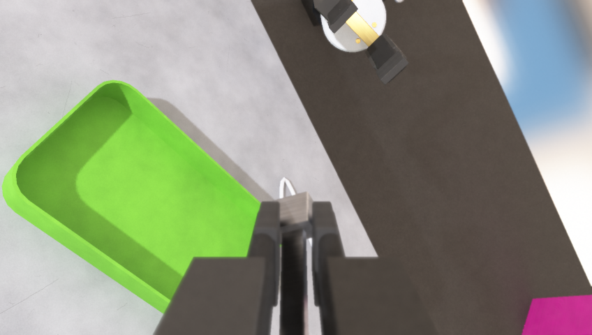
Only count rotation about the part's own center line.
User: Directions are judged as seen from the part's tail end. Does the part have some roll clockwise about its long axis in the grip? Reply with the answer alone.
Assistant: no

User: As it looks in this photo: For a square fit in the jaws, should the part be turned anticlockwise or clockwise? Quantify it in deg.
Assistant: clockwise, 22°

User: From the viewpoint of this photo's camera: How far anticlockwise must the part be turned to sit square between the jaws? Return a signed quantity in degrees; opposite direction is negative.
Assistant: -22

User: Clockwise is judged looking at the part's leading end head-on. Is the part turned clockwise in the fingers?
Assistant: yes
